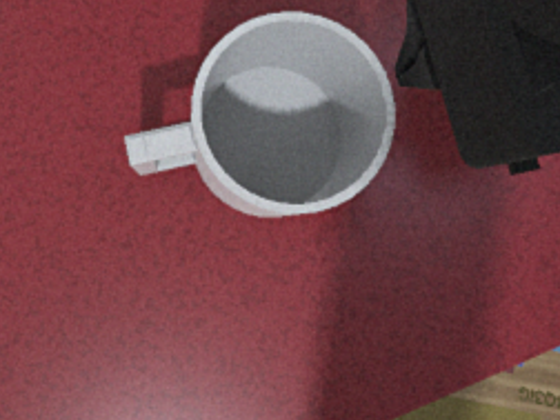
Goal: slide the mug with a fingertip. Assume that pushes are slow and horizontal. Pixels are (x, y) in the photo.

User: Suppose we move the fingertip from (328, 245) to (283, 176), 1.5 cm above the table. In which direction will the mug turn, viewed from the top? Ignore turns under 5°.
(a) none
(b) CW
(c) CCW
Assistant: a
